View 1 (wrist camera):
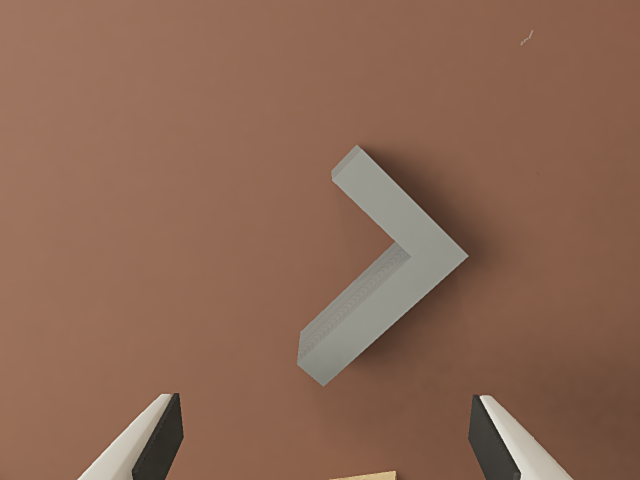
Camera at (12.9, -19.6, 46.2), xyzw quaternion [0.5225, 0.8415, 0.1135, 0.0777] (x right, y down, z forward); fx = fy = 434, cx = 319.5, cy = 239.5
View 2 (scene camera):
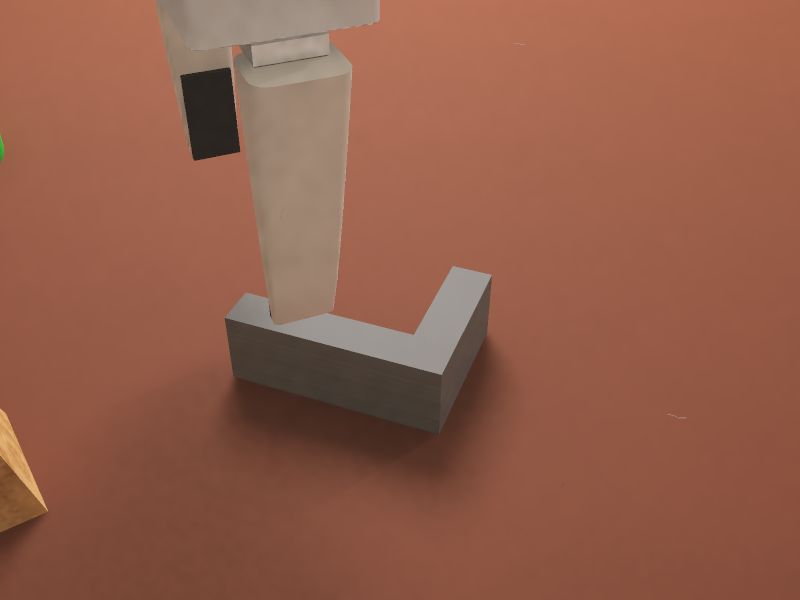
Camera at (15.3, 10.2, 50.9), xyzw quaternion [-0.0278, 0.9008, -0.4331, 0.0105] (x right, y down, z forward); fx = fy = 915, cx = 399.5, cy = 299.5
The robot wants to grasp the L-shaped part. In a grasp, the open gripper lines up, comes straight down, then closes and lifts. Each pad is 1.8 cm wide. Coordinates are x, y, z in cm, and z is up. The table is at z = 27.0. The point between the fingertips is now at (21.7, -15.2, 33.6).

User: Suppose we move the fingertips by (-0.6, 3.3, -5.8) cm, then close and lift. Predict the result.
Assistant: It's held firmly, and lifts cleanly.

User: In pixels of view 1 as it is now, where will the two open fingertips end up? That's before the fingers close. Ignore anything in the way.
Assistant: (289, 350) and (496, 351)

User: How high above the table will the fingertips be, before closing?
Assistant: 0.8 cm
